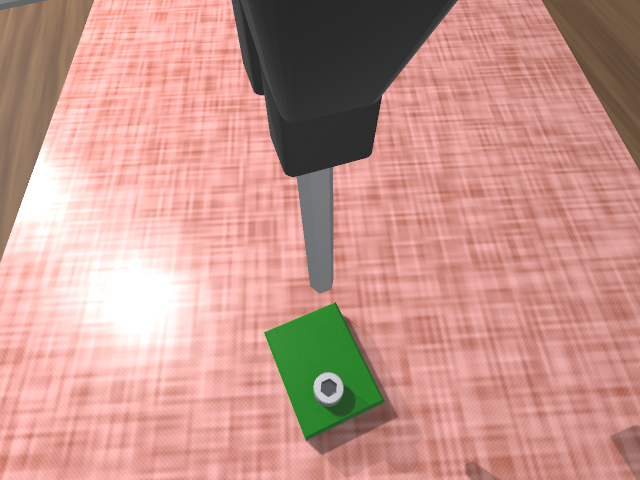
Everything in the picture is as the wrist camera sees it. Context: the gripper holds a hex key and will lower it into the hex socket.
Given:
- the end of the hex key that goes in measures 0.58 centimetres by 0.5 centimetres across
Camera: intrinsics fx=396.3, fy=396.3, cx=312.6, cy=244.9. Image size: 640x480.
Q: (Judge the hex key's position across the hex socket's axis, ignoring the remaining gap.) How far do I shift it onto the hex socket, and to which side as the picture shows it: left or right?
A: 3.2 mm to the right
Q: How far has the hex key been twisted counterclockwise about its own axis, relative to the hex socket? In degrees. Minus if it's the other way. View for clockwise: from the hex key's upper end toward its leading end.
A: -5
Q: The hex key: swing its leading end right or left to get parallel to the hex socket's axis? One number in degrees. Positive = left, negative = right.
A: 2
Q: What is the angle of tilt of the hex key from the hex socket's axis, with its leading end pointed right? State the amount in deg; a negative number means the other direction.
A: 2
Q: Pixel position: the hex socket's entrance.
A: (328, 387)
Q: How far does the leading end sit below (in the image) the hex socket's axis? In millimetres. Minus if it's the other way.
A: -13.2
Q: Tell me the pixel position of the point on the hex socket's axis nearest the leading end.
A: (337, 338)
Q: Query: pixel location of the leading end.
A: (321, 283)
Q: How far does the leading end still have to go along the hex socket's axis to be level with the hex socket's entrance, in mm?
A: Unclear from nearly end-on: about 53 to 69 mm. A look from the side would settle it.
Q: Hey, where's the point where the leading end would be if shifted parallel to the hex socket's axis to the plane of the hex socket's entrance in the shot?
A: (319, 351)
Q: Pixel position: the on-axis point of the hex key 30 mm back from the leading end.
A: (317, 208)
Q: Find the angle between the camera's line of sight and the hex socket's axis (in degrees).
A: 9°
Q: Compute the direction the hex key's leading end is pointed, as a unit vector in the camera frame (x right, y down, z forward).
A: [0.05, 0.51, 0.86]
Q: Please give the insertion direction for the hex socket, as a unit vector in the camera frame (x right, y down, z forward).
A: [0.01, 0.48, 0.88]
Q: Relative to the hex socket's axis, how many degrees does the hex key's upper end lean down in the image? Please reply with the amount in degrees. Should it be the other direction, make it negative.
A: -2
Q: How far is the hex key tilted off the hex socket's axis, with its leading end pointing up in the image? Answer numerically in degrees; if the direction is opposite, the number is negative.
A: -2
